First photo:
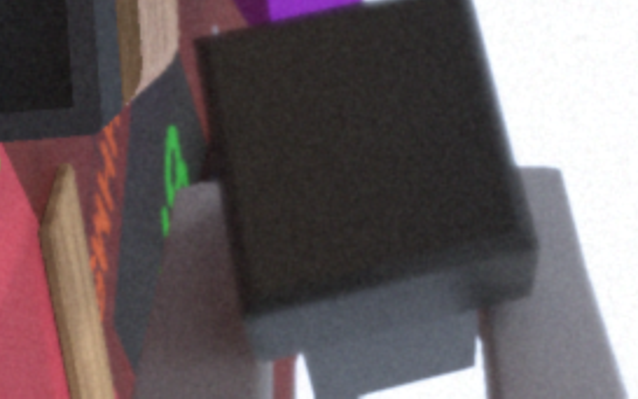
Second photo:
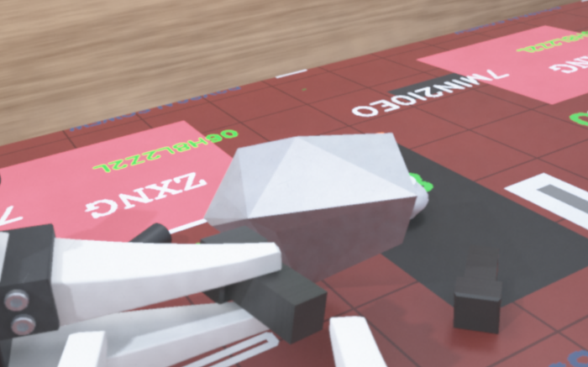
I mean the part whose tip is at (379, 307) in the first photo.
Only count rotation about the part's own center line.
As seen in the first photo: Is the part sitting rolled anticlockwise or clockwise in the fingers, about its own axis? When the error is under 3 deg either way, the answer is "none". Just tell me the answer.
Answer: Anticlockwise
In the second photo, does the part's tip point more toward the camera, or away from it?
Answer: Toward
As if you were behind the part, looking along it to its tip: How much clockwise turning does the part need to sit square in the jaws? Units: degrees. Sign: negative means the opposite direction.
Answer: 10
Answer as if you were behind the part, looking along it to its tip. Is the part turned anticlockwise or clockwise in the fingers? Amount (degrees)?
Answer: Anticlockwise, 10 deg
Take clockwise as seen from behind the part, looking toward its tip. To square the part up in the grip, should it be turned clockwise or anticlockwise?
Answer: Clockwise
